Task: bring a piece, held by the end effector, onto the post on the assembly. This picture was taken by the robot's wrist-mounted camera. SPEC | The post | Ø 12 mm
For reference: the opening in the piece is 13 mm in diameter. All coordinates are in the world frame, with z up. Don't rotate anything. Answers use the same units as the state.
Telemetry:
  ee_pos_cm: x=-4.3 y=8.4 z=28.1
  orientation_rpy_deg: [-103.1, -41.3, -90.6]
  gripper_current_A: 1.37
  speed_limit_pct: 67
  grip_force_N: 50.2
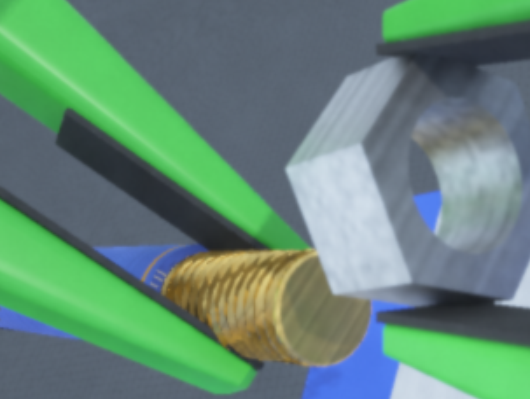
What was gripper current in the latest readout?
1.37 A

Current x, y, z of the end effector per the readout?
x=-4.3 y=8.4 z=28.1
